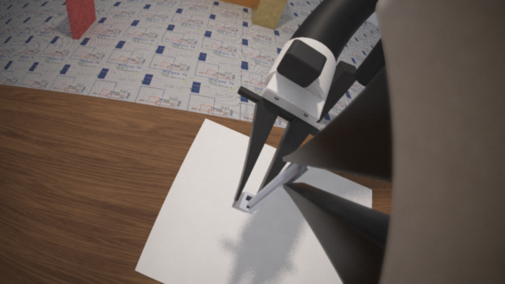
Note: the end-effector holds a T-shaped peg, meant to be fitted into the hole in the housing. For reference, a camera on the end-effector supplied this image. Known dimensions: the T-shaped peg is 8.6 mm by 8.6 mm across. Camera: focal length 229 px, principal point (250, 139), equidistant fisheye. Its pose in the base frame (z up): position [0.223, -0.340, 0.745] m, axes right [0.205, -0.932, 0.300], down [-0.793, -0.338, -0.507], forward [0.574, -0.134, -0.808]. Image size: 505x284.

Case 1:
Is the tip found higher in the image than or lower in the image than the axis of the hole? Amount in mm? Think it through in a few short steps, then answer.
Tip at (250, 209), hole at (250, 202)
Gap along the axis ≈ 6.8 mm
Pushed straight in, it lands at (248, 208)
Its miss has a component of 5.9 px down in the image
Scale that way ≈ 1.24 px/mm
Offset = 5.9 / 1.24 = 4.8 mm
Answer: Lower, 4.8 mm
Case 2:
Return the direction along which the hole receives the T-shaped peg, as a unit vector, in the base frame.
[0.28, 0.00, -0.96]
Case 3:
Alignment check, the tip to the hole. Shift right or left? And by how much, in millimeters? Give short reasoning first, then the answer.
Tip at (250, 209), hole at (250, 202)
Gap along the axis ≈ 6.8 mm
Pushed straight in, it lands at (248, 208)
Its miss has a component of 1.8 px left
Scale that way ≈ 1.22 px/mm
Offset = 1.8 / 1.22 = 1.5 mm
Answer: Right, 1.5 mm
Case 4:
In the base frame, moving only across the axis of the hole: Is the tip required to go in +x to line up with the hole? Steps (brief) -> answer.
Move right ≈ 1.5 mm, along [0.28, -0.96, 0.08]
Move down in the image ≈ -4.8 mm, along [-0.92, -0.29, -0.26]
x: 1.5 × 0.28 + -4.8 × -0.92 = 4.8 mm
Answer: Yes
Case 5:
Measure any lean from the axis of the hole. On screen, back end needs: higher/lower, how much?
Lower, 18°
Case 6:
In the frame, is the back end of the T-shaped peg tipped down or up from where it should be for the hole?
up
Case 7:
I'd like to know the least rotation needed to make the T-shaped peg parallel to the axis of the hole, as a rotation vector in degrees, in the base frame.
[-3, -20, -1]
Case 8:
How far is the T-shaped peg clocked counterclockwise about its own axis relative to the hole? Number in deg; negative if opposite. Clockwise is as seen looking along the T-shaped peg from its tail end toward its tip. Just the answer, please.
-5
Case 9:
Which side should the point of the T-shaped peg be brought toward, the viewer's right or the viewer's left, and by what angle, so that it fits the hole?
The viewer's right, 9°
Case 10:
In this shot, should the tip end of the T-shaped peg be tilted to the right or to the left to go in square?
It should be tilted to the right.
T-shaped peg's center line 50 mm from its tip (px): (282, 183)
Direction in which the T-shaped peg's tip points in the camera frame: [-0.37, 0.54, 0.75]
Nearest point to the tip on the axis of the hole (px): (252, 202)
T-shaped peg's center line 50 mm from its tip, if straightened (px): (271, 210)
